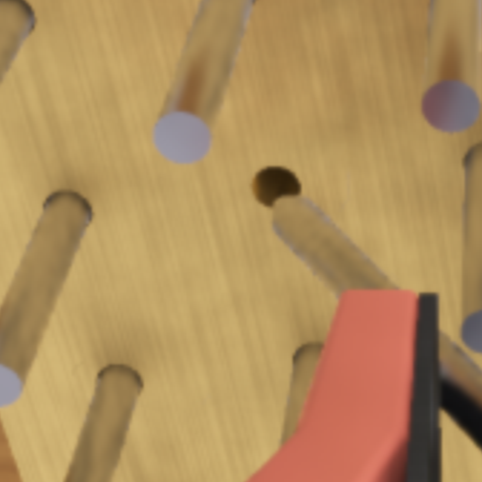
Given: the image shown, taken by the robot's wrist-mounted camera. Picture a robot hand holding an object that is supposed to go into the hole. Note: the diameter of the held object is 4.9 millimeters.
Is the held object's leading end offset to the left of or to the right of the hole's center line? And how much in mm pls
Right, 1 mm

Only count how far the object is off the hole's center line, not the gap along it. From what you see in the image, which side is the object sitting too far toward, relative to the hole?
The right

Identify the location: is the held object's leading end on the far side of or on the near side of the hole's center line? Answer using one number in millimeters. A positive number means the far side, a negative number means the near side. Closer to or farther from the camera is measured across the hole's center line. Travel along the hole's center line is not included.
-3

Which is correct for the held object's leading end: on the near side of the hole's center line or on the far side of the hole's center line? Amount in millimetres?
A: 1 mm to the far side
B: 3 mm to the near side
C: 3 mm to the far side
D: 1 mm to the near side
B

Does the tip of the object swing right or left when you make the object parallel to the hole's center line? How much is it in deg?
Right, 30 degrees

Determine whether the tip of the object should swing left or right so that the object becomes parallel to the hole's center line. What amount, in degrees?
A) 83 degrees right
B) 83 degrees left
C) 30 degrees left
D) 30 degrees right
D
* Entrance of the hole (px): [276, 187]
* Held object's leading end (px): [281, 204]
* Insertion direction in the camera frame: [0.00, -0.53, 0.85]
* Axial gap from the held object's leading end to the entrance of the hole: 9 mm
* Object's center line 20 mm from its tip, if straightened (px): [258, 313]
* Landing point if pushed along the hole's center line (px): [290, 163]
